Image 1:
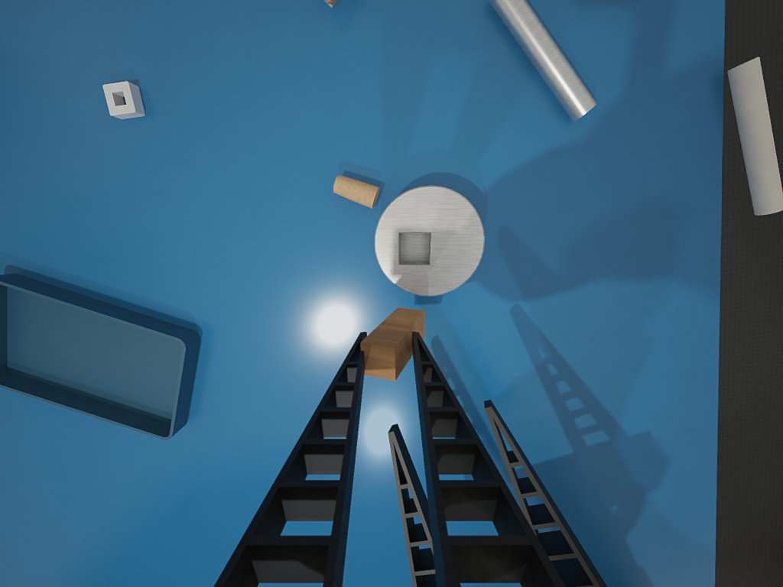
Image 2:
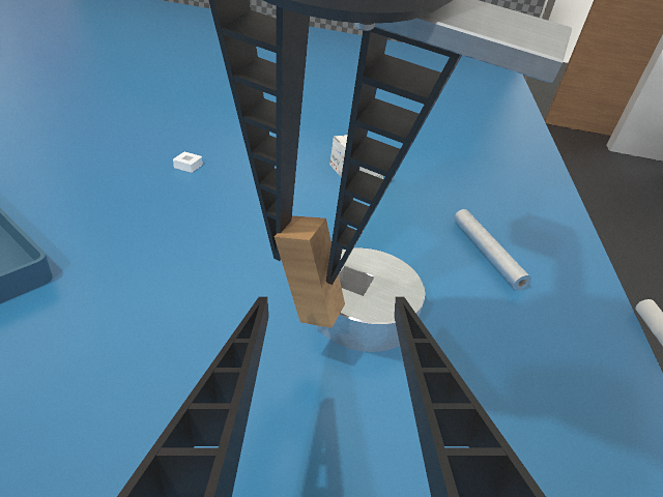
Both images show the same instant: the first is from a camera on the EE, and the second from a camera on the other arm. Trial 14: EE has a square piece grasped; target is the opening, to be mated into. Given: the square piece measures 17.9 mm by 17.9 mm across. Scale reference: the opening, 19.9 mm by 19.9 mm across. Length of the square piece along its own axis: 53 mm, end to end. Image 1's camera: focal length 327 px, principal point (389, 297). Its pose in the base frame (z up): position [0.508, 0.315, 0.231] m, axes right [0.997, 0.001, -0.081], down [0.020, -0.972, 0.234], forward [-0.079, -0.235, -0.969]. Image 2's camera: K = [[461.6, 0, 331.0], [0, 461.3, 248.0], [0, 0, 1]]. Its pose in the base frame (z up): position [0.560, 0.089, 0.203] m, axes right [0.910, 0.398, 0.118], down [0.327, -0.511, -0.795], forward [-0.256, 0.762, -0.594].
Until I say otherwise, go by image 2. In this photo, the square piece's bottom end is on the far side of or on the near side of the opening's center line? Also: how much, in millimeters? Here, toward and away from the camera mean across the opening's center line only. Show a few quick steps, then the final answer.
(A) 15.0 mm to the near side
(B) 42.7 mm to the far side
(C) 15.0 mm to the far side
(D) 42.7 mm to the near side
Tip at (322, 313), opening at (353, 280)
Gap along the axis ≈ 10.3 mm
Pushed straight in, it lands at (320, 326)
Its miss has a component of 51.7 px to the near side
Scale that way ≈ 1.21 px/mm
Offset = 51.7 / 1.21 = 42.7 mm
Answer: D

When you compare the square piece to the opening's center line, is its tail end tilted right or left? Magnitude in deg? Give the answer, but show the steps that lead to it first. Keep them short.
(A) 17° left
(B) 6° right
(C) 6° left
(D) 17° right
Tip at (322, 313)
50 mm back along its center line: (301, 232)
If it were straight, that would be at (334, 234)
The difference has a component of 32.8 px left
At about 2.2 px/mm, that's 32.8 / 2.2 = 14.9 mm
Its tail end leans asin(14.9 / 50) = 17° that way, so its tip points right
Answer: A

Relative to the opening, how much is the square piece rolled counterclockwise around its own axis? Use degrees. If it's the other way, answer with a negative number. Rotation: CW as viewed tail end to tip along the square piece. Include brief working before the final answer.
Across its tip, its midline runs from (307, 310) to (338, 315)
Matched to the opening, that would run from (307, 310) to (338, 315)
So it's rolled about 0°
Answer: 0

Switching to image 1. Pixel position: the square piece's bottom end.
(411, 322)

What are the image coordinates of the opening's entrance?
(414, 249)

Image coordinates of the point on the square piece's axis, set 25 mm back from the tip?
(397, 338)

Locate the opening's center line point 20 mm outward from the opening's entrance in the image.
(414, 252)

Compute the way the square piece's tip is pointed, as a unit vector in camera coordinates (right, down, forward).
[0.36, -0.30, 0.88]

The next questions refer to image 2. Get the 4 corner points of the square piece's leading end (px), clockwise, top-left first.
(314, 299), (345, 304), (331, 328), (300, 322)

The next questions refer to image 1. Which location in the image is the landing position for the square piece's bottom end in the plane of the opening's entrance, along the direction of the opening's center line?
(411, 317)
